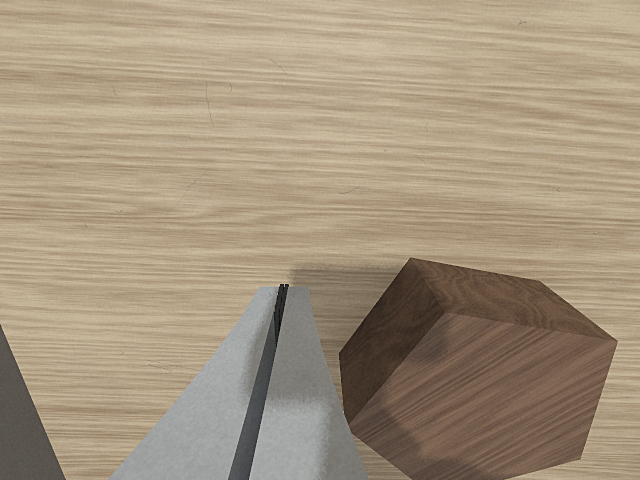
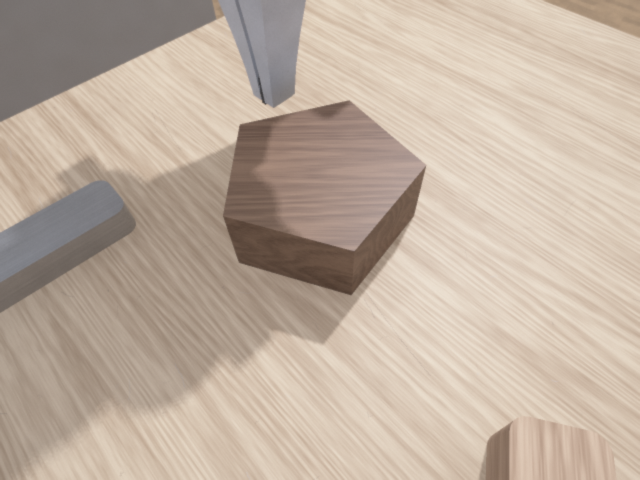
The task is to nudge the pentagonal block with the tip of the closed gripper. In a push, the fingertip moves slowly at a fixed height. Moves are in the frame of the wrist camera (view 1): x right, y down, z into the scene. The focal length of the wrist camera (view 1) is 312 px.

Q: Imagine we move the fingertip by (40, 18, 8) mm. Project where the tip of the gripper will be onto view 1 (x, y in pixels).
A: (403, 353)

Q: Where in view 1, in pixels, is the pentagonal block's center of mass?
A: (460, 374)

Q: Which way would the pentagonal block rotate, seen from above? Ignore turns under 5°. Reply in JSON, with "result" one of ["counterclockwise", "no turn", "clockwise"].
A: {"result": "no turn"}
